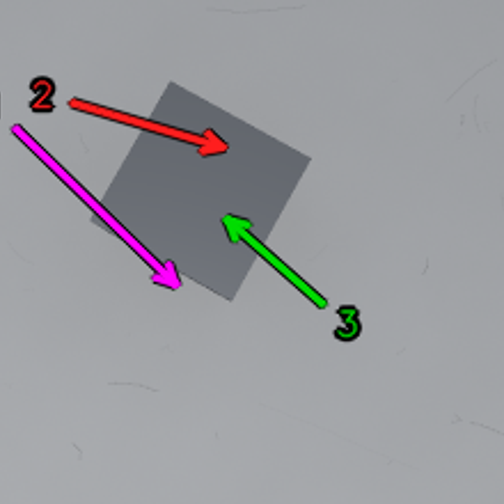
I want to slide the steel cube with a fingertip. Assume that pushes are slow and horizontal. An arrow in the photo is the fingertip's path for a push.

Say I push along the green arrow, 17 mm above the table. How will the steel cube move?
It slides along with almost no turn.
